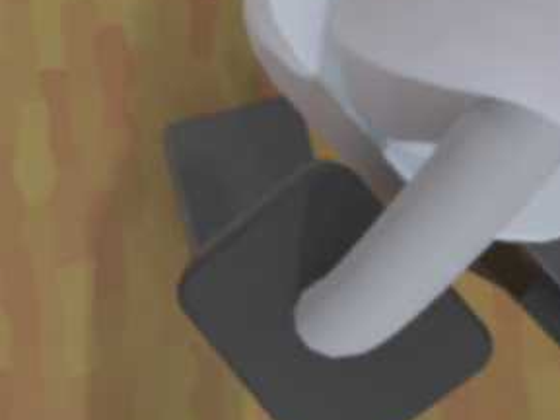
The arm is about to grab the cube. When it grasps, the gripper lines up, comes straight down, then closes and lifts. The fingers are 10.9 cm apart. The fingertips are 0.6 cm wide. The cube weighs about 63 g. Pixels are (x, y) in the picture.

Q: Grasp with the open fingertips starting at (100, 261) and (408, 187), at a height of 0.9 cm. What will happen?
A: It's held firmly, and lifts cleanly.
